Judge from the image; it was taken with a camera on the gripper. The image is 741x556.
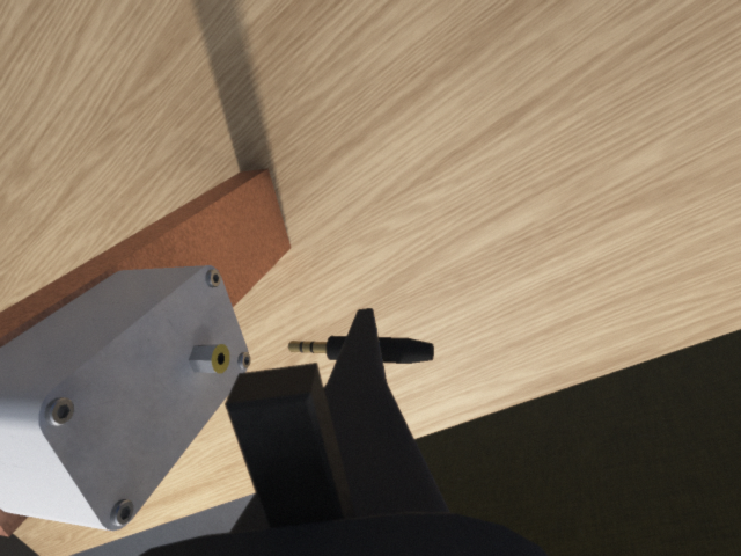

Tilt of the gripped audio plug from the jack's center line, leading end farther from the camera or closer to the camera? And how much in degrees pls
0°
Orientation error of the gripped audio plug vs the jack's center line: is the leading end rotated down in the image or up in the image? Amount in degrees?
1° up
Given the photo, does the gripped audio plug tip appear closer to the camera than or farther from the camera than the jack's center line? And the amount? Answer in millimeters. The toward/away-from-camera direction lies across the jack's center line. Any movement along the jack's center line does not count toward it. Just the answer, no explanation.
5.3 mm closer
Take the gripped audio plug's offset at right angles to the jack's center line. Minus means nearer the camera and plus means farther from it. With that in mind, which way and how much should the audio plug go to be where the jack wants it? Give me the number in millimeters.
+5.3 mm
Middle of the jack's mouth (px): (220, 358)
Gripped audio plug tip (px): (289, 346)
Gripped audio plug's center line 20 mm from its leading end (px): (349, 348)
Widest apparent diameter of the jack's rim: 12 px
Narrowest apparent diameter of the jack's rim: 7 px
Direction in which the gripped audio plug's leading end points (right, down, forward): [-0.94, 0.01, 0.34]
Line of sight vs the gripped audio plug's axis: 61°
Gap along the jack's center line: 29.2 mm
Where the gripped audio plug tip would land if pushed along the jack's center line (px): (211, 345)
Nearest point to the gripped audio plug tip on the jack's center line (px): (297, 360)
